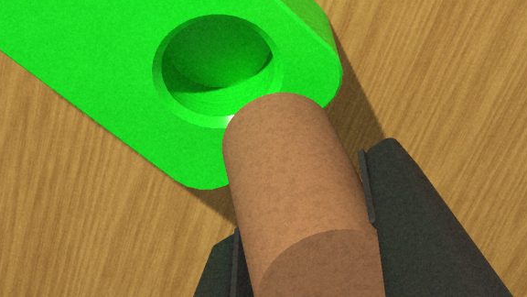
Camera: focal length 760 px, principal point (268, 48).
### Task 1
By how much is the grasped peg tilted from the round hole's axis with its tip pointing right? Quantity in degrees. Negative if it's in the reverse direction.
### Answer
-7
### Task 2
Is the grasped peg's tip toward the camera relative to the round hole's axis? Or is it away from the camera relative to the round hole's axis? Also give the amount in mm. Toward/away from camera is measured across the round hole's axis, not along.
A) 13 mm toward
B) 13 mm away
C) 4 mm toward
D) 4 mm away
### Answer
B
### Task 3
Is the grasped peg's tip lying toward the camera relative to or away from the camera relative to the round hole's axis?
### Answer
away
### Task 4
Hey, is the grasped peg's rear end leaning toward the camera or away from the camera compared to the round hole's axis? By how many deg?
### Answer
toward, 4°
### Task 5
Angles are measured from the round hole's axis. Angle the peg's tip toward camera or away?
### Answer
toward
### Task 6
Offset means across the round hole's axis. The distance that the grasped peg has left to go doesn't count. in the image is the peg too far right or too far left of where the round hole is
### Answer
too far right
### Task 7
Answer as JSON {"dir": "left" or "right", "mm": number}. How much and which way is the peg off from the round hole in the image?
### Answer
{"dir": "right", "mm": 13}
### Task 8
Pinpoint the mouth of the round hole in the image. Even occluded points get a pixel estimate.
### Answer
(218, 73)
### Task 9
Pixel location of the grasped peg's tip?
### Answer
(278, 143)
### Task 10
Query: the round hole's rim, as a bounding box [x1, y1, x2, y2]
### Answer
[160, 22, 274, 120]
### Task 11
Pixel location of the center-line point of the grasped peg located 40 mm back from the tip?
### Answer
(319, 256)
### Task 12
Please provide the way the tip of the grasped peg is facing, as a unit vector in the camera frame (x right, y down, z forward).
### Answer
[-0.17, -0.40, 0.90]
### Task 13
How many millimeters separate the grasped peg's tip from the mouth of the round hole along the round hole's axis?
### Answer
10 mm
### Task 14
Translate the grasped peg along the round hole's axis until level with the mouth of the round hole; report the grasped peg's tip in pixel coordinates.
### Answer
(275, 118)
